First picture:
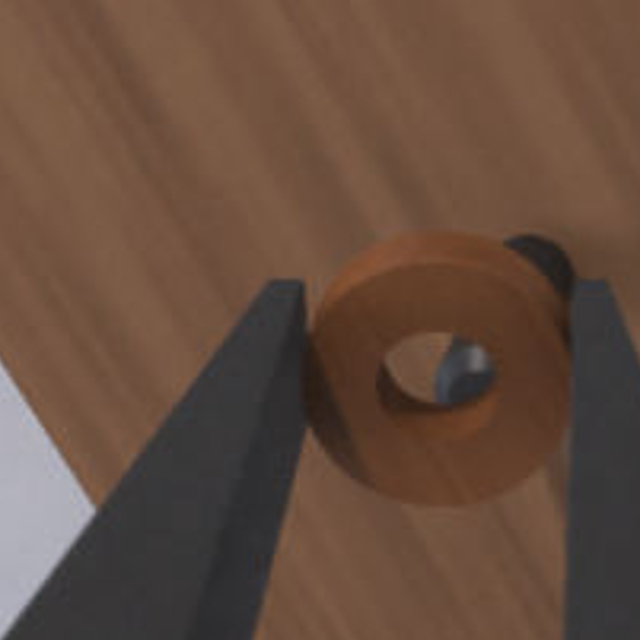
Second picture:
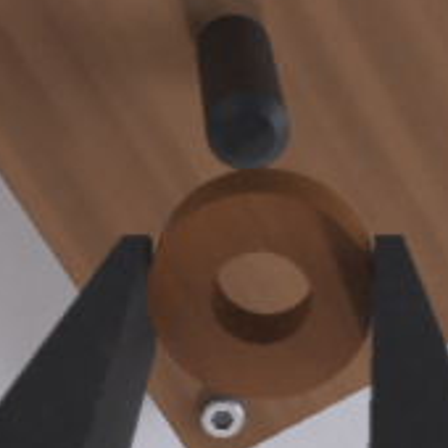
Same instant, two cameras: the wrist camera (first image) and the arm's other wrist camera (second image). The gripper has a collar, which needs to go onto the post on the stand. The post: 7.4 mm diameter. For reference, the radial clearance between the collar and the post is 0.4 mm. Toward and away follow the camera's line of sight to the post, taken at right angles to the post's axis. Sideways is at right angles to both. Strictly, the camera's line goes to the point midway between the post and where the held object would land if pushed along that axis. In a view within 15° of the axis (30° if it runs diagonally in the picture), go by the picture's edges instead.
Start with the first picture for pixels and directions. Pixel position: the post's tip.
[478, 398]
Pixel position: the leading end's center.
[442, 350]
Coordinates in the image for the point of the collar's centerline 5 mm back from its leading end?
[438, 381]
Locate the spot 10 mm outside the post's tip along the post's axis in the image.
[452, 458]
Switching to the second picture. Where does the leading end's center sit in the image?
[265, 268]
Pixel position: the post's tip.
[248, 136]
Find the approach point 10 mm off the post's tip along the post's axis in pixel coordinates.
[256, 179]
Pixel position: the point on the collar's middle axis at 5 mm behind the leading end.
[261, 294]
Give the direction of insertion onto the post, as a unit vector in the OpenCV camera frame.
[-0.13, -0.39, 0.91]
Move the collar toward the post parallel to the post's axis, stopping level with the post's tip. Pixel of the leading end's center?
[258, 224]
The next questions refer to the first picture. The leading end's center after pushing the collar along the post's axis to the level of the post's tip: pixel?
[468, 296]
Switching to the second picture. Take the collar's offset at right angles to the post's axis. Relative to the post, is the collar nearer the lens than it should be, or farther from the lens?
Farther
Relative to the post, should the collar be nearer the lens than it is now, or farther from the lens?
Nearer
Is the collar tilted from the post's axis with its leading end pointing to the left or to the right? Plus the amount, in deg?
right, 8°
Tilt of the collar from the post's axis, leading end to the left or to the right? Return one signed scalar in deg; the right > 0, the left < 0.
8
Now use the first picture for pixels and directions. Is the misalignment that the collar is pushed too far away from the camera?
No
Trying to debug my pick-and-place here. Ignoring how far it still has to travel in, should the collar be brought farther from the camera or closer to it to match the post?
Farther
